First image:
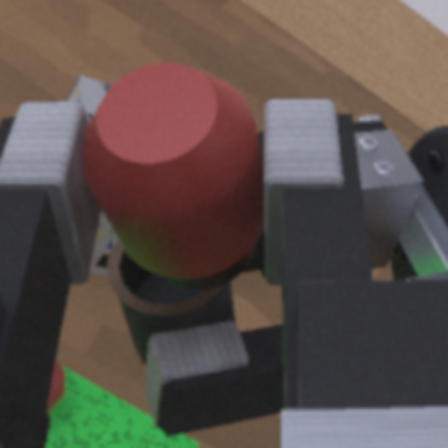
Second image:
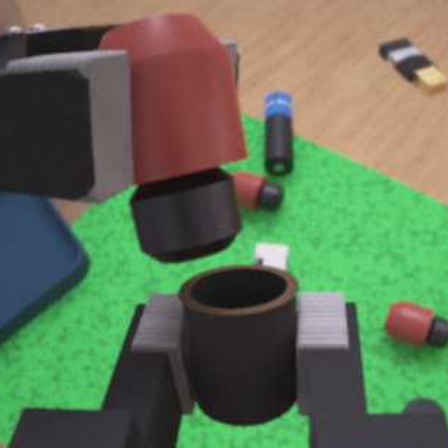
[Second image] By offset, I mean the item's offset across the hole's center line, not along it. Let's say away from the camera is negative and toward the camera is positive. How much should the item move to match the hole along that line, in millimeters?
-4.9 mm

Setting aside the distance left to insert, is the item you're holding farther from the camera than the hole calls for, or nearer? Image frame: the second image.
Nearer

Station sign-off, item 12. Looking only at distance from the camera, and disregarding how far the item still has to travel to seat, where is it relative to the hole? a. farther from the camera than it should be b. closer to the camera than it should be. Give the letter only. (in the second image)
b

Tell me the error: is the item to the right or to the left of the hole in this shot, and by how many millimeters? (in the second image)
To the left, 7.2 millimeters

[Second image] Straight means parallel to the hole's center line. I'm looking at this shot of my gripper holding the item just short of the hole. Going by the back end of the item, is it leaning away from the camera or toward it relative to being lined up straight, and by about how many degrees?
Away from the camera, 8°

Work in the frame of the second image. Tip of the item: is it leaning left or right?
Right.

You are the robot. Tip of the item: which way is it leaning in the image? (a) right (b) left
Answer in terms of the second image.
a
